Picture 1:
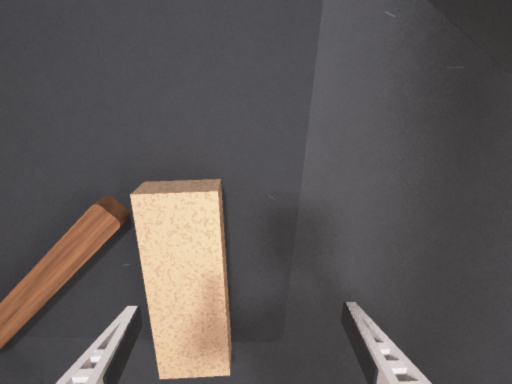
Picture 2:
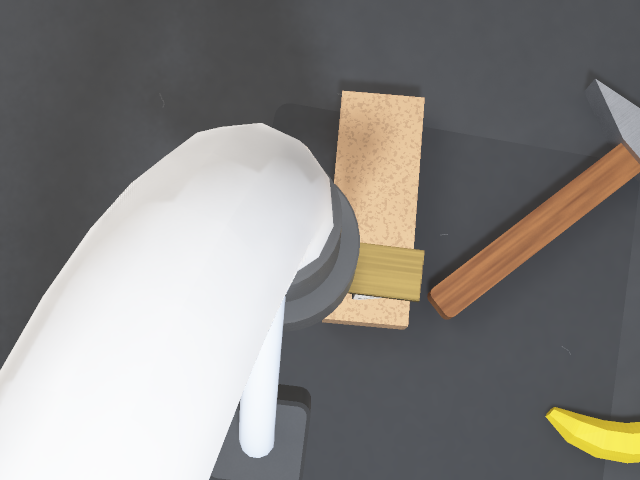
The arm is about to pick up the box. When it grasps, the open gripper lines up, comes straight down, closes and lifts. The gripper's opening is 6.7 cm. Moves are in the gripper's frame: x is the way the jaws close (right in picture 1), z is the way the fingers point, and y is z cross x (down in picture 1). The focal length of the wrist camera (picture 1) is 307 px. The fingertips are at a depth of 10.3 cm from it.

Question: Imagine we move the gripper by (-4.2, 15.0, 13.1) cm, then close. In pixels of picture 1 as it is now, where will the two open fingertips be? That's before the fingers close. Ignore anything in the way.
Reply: (157, 355) and (233, 353)

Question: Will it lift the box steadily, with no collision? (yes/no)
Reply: yes
